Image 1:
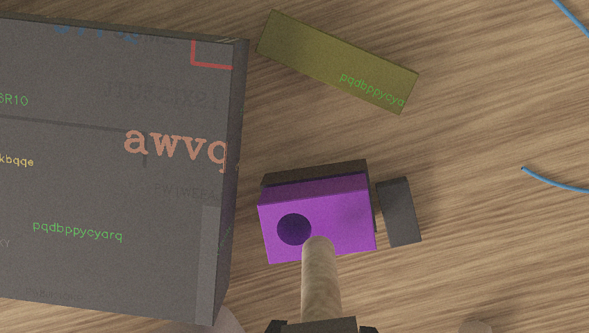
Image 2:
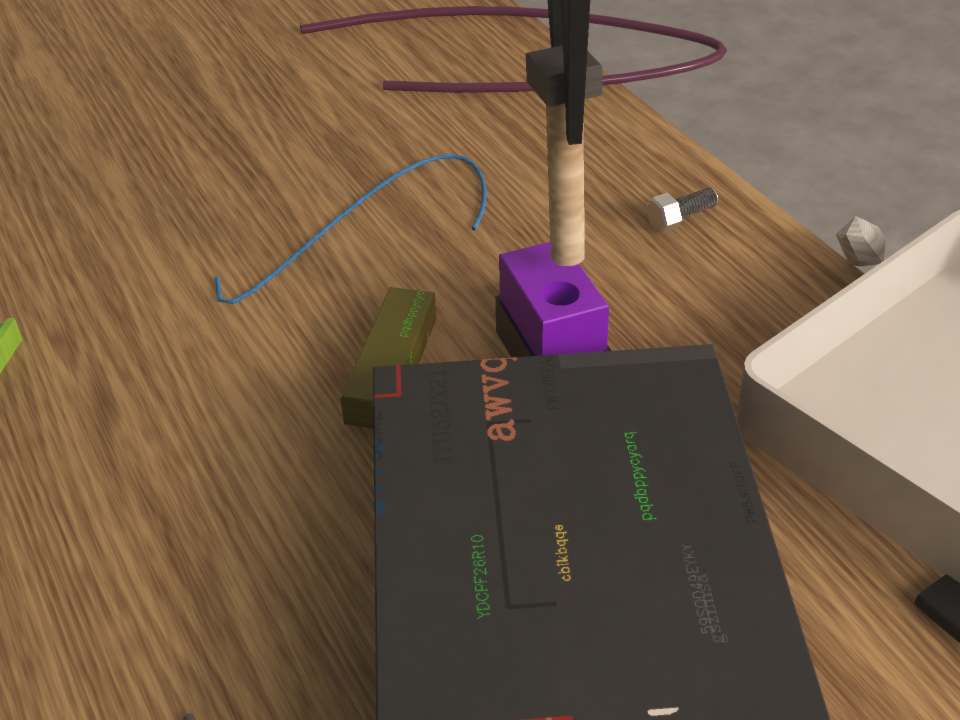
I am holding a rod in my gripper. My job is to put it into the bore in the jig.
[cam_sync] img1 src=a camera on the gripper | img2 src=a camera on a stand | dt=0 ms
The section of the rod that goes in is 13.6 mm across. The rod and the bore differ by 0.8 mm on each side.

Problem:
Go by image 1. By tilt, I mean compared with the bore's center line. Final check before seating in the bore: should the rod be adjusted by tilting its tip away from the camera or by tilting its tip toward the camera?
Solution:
It should be adjusted by tilting its tip 2° toward the camera.
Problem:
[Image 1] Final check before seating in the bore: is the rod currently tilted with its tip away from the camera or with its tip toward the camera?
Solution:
It is tilted with its tip 2° away from the camera.
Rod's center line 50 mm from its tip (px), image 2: (565, 146)
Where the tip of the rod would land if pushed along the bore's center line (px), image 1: (319, 241)
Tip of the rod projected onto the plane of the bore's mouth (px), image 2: (567, 275)
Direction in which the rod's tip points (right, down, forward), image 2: [0.06, 0.77, 0.63]
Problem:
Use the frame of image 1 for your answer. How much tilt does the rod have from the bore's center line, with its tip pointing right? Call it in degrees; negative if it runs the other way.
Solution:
-3
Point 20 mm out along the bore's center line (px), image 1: (290, 248)
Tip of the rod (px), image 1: (318, 250)
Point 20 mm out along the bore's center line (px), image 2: (561, 253)
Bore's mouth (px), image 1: (294, 229)
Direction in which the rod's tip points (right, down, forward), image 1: [0.02, -0.25, 0.97]
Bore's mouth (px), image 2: (560, 293)
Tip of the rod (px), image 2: (567, 256)
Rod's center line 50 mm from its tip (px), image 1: (321, 311)
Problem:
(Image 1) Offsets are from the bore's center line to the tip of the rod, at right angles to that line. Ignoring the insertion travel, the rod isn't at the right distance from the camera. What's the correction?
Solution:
Bring it closer to the camera.
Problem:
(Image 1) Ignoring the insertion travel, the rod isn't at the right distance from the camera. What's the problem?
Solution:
It's too far from the camera.
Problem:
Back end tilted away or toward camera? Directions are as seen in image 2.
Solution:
away
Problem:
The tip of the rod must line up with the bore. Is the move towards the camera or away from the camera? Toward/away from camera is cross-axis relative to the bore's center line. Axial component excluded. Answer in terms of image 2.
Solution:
Towards
